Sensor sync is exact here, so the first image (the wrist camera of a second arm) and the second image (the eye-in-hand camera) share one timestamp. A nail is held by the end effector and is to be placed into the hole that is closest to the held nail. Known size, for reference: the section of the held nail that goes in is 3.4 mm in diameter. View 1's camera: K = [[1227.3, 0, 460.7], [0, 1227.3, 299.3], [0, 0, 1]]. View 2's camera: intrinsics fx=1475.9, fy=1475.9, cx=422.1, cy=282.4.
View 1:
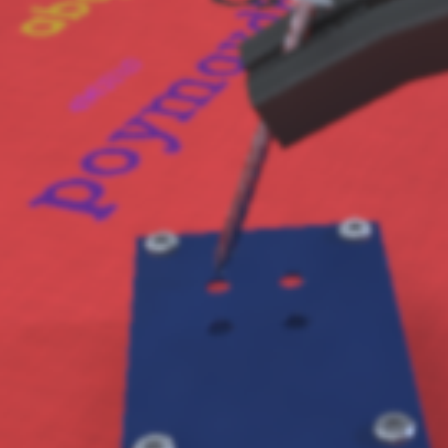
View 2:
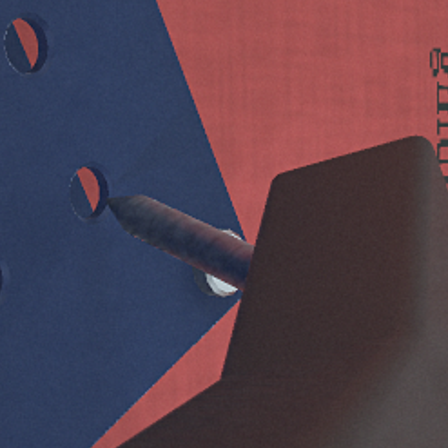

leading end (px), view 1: [217, 274]
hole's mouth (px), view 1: [217, 283]
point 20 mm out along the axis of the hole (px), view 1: [208, 191]
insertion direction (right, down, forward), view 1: [-0.03, 0.81, 0.58]
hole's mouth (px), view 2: [92, 193]
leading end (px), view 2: [108, 200]
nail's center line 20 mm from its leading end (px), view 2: [234, 261]
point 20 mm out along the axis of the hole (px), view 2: [277, 196]
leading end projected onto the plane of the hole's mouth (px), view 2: [95, 200]
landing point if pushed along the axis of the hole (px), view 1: [217, 281]
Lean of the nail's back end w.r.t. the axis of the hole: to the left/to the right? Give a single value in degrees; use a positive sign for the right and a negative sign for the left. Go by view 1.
21
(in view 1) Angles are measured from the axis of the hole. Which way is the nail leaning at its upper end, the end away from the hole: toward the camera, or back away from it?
Back away from it
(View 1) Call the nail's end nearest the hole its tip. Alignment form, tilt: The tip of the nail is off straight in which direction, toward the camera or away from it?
The tip is off straight by 2° toward the camera.
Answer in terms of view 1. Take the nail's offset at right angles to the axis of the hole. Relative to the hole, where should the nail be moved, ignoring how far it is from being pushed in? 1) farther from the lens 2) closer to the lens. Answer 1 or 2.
2
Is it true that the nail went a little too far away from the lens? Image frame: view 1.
Yes
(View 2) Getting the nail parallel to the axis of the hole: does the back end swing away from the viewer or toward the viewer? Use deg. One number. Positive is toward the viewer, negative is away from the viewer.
-17
